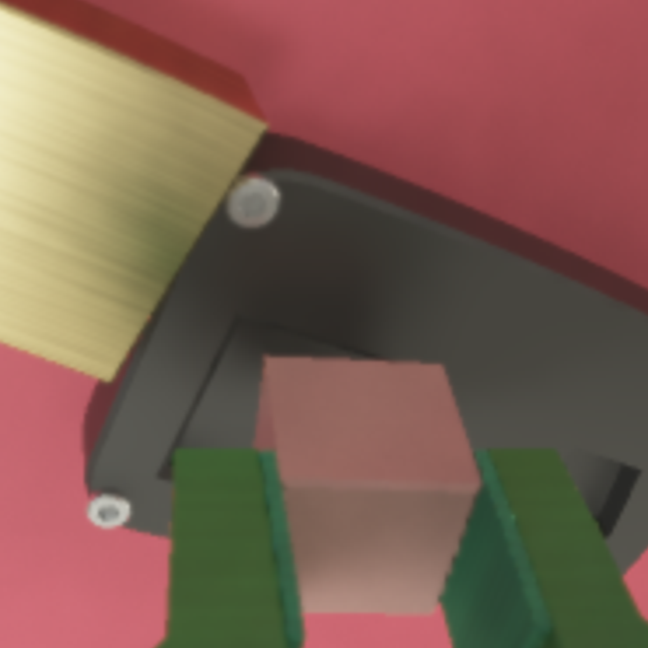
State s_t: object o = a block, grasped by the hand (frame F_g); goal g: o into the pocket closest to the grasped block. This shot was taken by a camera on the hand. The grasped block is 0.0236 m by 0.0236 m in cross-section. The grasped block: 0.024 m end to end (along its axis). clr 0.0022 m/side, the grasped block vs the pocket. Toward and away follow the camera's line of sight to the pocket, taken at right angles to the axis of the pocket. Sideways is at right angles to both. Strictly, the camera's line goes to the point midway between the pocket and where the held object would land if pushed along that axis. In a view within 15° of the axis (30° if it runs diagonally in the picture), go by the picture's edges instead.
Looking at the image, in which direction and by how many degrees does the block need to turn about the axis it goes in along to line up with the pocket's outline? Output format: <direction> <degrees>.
clockwise 19
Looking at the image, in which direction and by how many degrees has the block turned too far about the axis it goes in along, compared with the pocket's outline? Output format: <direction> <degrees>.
counterclockwise 19
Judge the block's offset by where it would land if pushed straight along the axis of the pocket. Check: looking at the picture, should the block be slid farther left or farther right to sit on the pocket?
Farther left
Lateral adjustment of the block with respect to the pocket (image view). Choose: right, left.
Left
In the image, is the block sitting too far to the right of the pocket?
Yes
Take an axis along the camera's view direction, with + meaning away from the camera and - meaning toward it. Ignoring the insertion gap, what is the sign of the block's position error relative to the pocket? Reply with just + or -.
-
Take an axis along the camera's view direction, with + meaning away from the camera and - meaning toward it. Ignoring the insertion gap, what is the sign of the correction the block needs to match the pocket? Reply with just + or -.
+
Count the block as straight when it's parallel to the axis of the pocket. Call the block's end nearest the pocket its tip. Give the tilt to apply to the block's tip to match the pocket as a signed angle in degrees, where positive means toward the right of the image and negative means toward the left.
-5°
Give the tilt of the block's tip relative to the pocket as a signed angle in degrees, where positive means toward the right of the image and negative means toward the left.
+5°
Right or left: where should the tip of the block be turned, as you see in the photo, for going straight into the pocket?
left
